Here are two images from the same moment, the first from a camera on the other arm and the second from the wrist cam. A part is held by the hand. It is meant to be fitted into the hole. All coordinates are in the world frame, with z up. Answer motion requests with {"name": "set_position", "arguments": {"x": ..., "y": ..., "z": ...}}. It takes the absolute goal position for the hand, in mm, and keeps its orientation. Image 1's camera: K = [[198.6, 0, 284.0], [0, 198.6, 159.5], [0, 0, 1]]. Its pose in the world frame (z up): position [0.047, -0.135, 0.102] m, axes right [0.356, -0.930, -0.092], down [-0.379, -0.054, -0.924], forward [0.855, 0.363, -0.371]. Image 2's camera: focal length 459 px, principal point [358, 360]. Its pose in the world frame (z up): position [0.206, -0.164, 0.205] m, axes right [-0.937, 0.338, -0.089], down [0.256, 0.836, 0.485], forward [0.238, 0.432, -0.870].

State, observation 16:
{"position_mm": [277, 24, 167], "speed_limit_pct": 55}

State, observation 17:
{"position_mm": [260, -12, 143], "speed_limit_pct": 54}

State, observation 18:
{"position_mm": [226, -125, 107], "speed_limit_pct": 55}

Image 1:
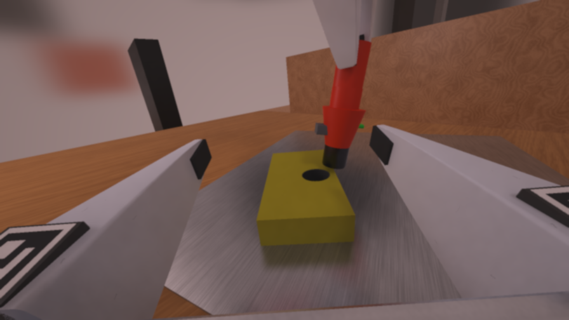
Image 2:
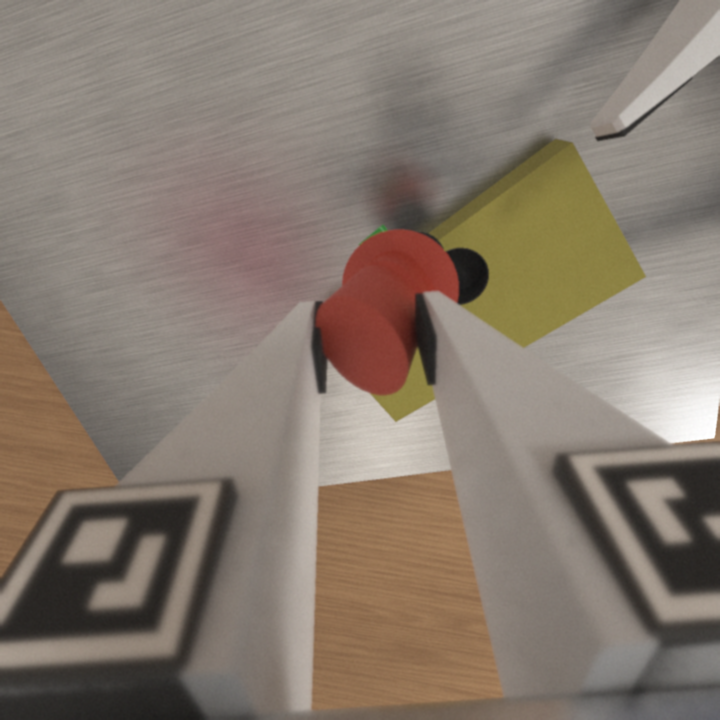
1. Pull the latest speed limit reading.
55%
